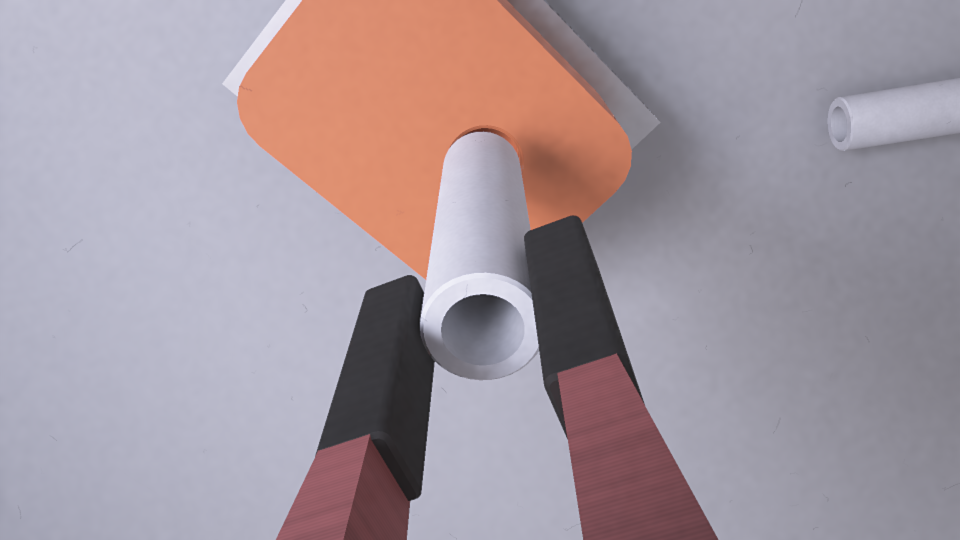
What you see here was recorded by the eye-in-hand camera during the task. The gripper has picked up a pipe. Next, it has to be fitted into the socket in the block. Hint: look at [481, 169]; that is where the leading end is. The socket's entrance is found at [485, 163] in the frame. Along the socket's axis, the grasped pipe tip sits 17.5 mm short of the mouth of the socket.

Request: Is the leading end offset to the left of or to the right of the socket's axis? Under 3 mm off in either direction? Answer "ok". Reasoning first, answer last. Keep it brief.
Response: Leading end at [481, 169], socket at [485, 163]
Gap along the axis ≈ 17.5 mm
Pushed straight in, it lands at [481, 145]
Its miss has a component of 3.4 px left
Scale that way ≈ 4.32 px/mm
Offset = 3.4 / 4.32 = 0.8 mm
=> ok
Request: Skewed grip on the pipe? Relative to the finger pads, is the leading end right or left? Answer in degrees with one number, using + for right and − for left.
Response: 0
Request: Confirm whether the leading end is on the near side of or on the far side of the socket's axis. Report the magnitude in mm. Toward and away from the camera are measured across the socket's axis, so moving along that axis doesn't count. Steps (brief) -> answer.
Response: Leading end at [481, 169], socket at [485, 163]
Gap along the axis ≈ 17.5 mm
Pushed straight in, it lands at [481, 145]
Its miss has a component of 18.6 px to the near side
Scale that way ≈ 4.17 px/mm
Offset = 18.6 / 4.17 = 4.5 mm
=> near side, 4.5 mm
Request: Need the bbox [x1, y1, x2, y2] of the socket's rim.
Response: [450, 129, 519, 196]
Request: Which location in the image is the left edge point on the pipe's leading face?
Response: [443, 170]
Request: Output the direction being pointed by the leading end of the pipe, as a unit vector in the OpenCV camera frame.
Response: [0.00, -0.45, 0.89]
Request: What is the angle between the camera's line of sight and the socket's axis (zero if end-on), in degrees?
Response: 18°
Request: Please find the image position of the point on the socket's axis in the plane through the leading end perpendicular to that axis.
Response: [485, 189]
